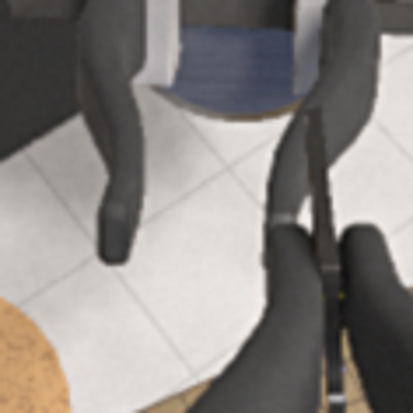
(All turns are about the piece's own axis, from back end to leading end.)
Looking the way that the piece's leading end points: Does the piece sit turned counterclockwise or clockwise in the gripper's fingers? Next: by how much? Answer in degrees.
counterclockwise, 5 degrees
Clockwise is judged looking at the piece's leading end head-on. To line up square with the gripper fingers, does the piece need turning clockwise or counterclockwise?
counterclockwise
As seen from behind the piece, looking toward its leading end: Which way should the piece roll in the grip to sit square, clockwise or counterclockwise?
clockwise
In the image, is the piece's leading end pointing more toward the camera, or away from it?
away
